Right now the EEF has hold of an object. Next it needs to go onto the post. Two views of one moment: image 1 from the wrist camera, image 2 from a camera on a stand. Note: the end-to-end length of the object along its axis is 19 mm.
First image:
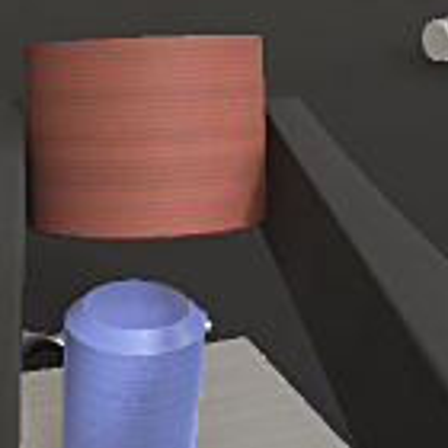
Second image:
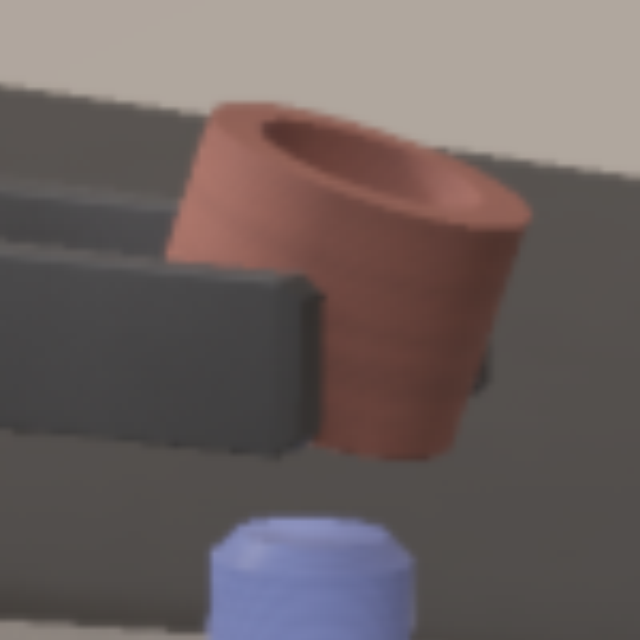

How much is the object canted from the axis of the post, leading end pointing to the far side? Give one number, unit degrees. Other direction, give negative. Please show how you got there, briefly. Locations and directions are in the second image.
If it were straight, the object would be seen about 81° from end-on
It's seen about 75° from end-on
Its top leans 81 - 75 = 6° to the near side, so its leading end points to the far side
Answer: 6
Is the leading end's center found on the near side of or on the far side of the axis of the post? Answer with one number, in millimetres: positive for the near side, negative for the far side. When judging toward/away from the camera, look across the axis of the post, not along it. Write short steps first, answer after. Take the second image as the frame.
The second image: leading end at (295, 395), post at (312, 532)
The first image: leading end at (146, 222), post at (136, 304)
Let g be the gap along the axis, d the offset away from the second image's camera, and s the offset to the right in the second image
s ≈ -1.6 mm
In the second image it looks 10.6 mm out along the axis: 0.98 g + 0.19 d = 10.6
In the first image it looks 0.7 mm across the axis (right is positive): -0.84 d - 0.55 s = 0.7
Solving: g = 10.8 mm, d = 0.2 mm
Answer: -0.2
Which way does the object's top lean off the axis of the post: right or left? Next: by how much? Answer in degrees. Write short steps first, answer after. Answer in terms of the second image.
Leading end at (295, 395)
10 mm back along its center line: (334, 276)
If it were straight, that would be at (298, 267)
The difference has a component of 36.2 px right
At about 12.92 px/mm, that's 36.2 / 12.92 = 2.8 mm
Its top leans asin(2.8 / 10) = 16° that way, so its leading end points left
Answer: Right, 16°
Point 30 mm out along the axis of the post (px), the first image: (146, 46)
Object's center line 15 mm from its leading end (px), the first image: (142, 83)
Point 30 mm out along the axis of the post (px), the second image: (322, 149)
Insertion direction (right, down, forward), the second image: [-0.03, 0.97, 0.25]
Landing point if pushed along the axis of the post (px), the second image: (292, 531)
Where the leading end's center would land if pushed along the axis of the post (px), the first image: (142, 310)
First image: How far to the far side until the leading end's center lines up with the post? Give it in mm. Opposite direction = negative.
1.5
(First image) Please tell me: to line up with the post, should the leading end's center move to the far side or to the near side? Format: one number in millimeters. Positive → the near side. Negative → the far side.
-1.5
